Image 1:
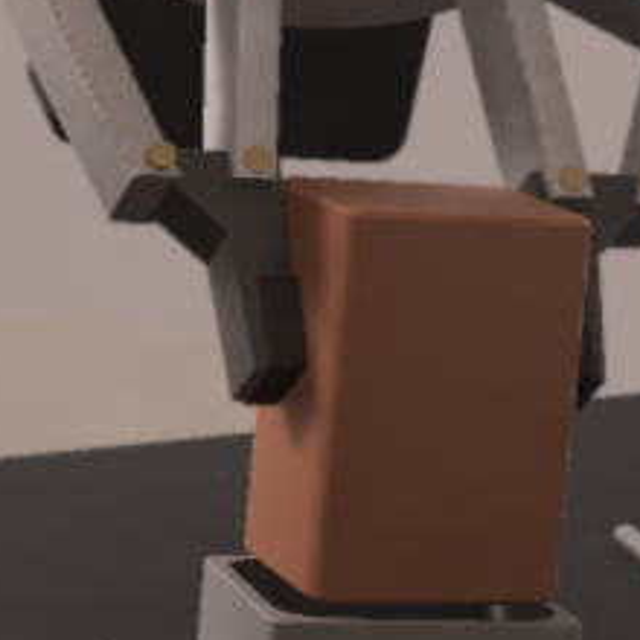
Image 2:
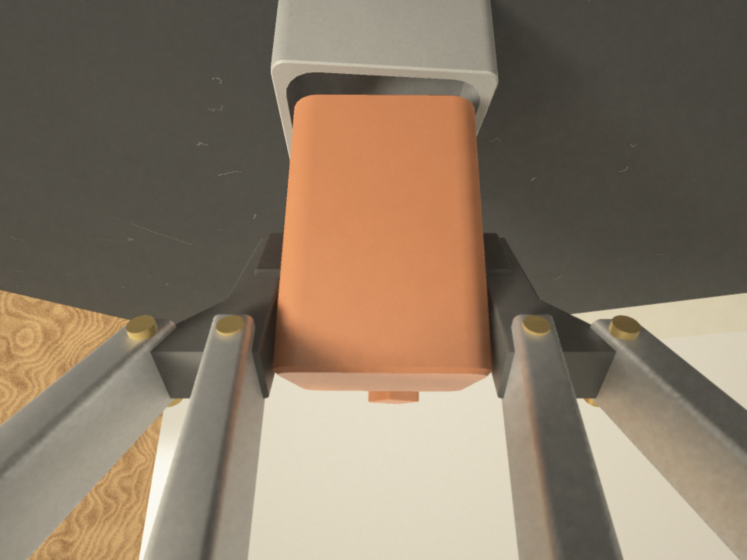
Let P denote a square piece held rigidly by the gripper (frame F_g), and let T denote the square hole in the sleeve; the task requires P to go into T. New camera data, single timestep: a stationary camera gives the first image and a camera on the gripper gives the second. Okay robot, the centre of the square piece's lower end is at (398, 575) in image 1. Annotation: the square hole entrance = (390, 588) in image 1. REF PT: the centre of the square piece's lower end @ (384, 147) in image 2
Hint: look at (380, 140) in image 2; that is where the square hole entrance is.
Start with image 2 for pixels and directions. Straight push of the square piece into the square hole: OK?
No. Roll the square piece 4 degrees clockwise, as seen from its tail end. Then push it straight in.
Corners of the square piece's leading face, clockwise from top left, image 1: (242, 547), (471, 548), (558, 605), (317, 605)
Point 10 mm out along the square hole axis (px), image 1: (395, 524)
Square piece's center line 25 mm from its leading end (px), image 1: (413, 416)
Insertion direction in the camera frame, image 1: [-0.09, 0.99, 0.06]
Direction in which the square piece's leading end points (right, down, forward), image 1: [-0.10, 0.99, 0.08]
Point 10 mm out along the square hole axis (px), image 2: (379, 174)
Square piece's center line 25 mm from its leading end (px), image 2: (383, 237)
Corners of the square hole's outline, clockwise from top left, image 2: (281, 70), (488, 81), (447, 188), (302, 183)
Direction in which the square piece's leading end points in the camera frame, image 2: [0.01, -0.95, 0.32]
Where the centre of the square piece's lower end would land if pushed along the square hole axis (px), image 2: (384, 140)
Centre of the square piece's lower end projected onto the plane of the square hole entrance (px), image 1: (396, 588)
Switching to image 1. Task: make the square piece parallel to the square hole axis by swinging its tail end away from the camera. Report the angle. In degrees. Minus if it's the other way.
+1
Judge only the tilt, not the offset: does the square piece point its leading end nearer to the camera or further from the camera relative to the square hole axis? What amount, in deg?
Further, 1 degree
